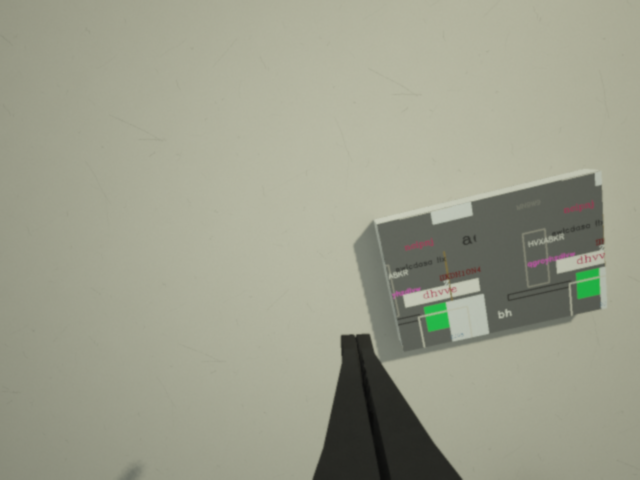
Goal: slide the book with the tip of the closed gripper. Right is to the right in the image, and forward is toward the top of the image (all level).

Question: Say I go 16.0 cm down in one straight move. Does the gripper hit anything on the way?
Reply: No
